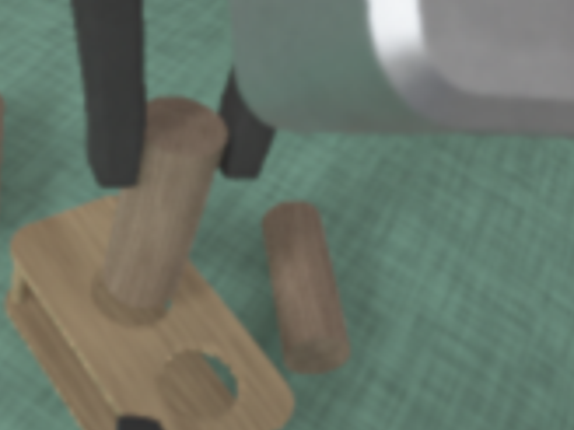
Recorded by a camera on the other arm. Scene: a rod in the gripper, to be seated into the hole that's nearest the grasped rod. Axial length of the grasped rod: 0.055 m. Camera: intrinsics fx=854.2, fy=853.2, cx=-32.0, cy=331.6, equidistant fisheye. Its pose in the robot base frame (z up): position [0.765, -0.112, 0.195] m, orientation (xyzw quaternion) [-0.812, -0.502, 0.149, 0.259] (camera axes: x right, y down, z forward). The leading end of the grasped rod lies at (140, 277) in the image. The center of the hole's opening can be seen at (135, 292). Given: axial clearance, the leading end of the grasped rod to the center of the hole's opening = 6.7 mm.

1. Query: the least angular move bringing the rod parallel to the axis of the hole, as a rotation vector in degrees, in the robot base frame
[0, 0, 0]
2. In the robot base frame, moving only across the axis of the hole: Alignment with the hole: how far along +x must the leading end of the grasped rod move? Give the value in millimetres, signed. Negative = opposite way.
0
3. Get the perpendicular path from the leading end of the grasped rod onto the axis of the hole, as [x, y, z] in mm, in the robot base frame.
[0.0, -0.1, 0.0]
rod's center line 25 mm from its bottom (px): (157, 215)
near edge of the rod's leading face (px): (132, 306)
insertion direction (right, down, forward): [-0.02, 0.57, 0.82]
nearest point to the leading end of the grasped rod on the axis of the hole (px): (139, 277)
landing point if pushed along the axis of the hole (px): (136, 292)
